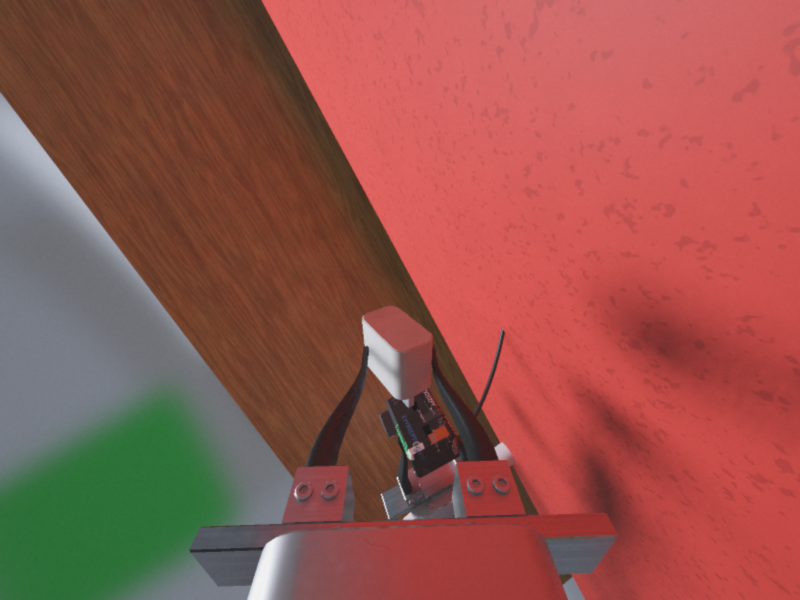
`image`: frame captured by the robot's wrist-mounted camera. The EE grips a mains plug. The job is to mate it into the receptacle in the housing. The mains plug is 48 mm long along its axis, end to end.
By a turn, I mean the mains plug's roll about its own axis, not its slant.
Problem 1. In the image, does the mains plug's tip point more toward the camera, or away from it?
Away
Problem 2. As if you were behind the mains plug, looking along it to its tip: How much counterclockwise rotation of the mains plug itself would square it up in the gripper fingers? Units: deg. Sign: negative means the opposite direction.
-32
